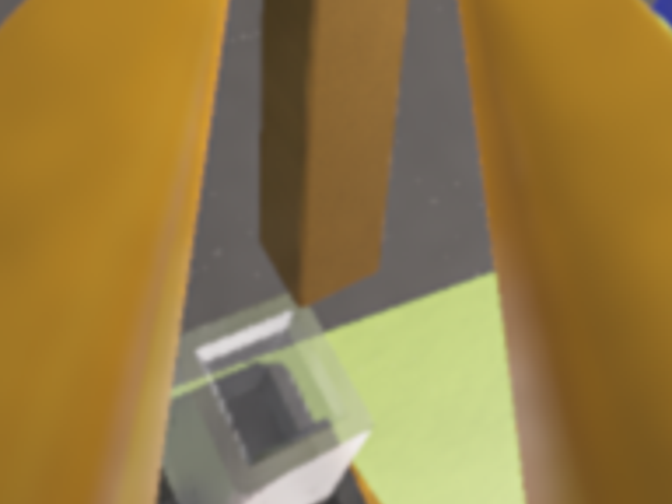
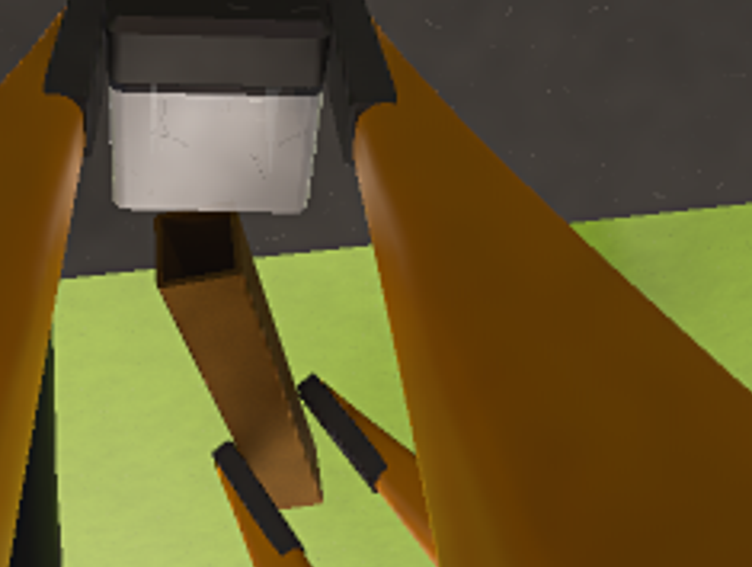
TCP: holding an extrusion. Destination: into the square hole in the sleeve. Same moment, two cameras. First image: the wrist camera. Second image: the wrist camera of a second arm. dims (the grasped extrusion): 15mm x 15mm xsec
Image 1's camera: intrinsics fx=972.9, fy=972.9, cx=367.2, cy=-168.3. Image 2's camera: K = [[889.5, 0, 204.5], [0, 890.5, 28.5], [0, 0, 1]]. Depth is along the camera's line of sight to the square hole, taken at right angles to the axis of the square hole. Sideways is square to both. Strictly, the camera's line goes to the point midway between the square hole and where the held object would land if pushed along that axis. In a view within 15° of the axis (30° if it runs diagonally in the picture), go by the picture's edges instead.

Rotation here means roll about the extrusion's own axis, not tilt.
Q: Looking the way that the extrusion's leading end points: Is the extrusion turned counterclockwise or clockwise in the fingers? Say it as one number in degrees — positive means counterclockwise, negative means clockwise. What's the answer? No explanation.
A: 30
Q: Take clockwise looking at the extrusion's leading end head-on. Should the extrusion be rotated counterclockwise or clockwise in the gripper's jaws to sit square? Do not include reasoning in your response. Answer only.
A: counterclockwise
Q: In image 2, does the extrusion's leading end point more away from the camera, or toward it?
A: toward
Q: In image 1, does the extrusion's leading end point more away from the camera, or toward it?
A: away
